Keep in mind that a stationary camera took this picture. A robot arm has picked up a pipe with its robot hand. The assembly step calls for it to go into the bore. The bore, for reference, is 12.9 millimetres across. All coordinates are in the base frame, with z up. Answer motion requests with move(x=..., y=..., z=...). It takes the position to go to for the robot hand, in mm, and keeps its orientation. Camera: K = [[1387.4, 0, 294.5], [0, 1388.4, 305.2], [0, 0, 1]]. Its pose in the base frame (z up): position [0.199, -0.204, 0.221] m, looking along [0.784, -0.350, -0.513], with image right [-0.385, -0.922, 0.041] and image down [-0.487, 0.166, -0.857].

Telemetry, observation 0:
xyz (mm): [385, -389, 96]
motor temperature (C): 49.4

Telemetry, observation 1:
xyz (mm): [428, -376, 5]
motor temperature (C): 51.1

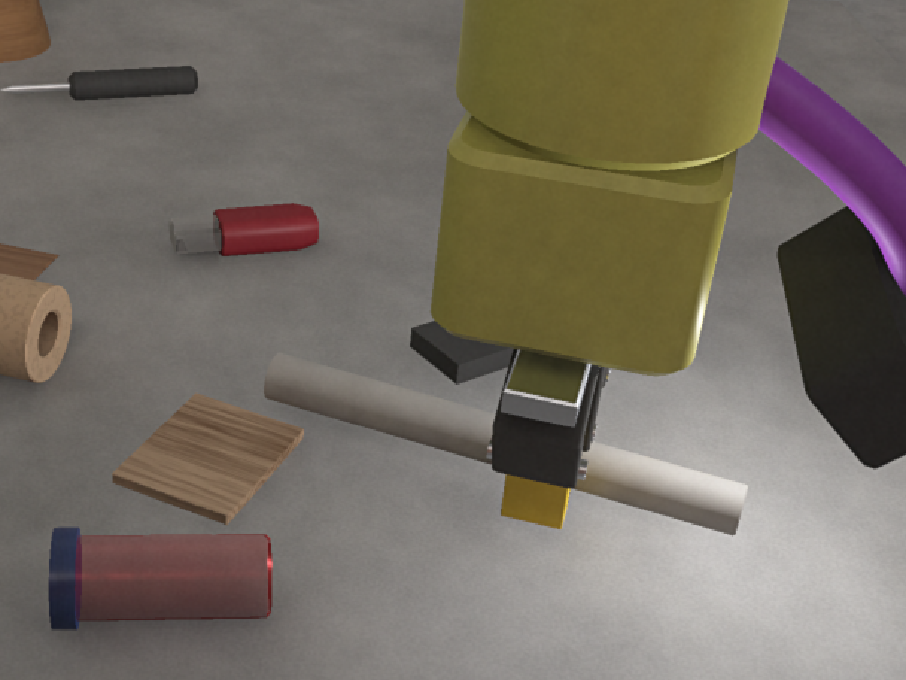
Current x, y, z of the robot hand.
[428, -376, 5]
